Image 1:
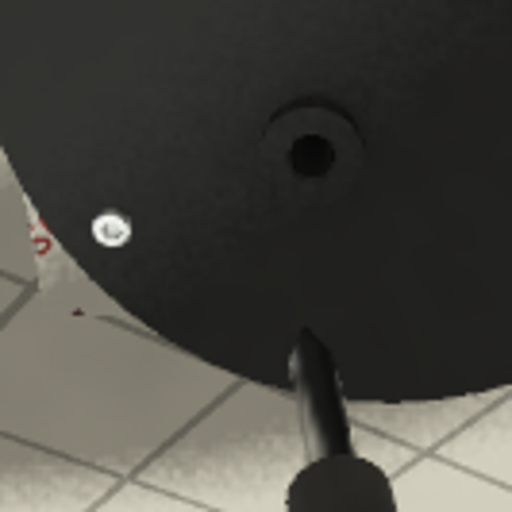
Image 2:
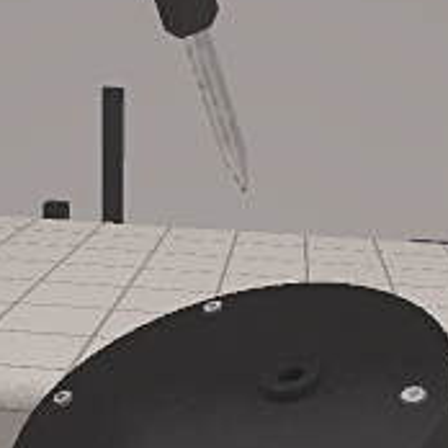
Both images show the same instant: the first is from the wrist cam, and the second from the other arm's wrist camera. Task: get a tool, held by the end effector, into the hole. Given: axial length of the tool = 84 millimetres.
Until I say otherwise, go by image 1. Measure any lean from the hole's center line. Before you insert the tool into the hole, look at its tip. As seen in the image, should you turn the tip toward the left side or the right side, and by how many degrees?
The right side, 6.2 degrees

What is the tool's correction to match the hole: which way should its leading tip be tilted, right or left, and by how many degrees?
Right, 6.2 degrees

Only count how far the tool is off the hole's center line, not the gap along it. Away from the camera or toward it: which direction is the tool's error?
Away from the camera.

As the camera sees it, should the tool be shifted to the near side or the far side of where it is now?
the near side

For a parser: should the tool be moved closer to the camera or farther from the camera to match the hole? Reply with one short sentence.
It should be moved closer to the camera.
